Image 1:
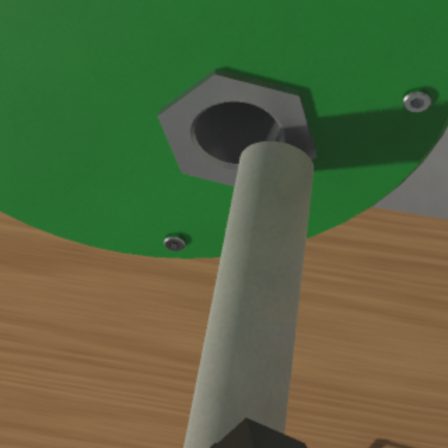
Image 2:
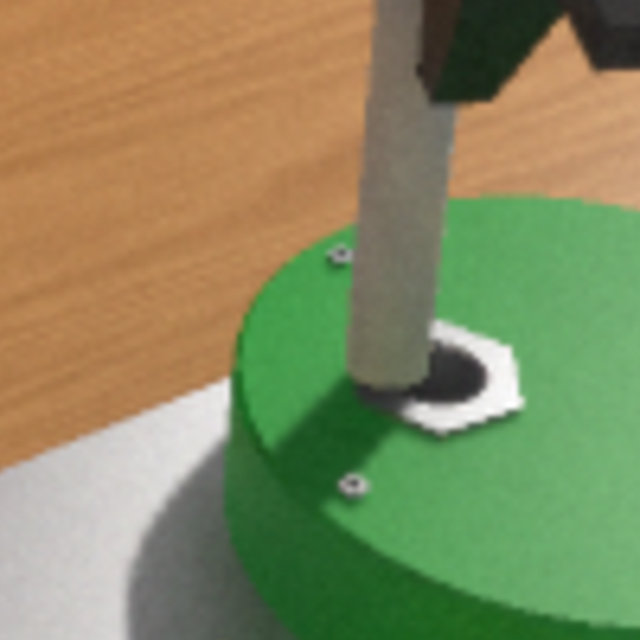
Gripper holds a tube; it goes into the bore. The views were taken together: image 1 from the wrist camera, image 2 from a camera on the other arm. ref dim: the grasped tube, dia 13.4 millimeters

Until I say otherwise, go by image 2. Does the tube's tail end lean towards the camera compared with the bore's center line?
No
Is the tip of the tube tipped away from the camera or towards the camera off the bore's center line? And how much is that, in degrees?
Towards, 8 degrees
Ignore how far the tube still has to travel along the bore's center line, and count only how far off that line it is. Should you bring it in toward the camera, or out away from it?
Out away from it
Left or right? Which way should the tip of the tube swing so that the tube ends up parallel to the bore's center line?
Left
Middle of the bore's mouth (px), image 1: x=237, y=136
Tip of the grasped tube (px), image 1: x=276, y=164
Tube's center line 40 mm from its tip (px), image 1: x=243, y=383
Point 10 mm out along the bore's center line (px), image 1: x=233, y=177
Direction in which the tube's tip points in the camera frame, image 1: [0.23, -0.69, 0.68]
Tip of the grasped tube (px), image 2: x=385, y=366
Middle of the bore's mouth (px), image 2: x=435, y=372
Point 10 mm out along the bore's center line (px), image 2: x=443, y=322
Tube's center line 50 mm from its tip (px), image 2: x=415, y=70
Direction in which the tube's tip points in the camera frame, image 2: [0.01, 0.86, 0.51]
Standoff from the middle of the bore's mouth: 2.1 mm
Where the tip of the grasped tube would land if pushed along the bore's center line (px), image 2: x=384, y=376
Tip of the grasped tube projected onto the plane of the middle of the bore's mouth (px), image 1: x=276, y=156
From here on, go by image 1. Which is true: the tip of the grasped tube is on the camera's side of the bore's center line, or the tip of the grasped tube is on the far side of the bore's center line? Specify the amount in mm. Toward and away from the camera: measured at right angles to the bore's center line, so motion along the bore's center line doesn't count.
Far side, 4.2 mm
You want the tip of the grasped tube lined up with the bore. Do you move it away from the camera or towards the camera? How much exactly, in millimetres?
Towards, 4.2 mm
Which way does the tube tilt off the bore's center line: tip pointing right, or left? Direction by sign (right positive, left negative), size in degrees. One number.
5
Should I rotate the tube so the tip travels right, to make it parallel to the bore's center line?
No
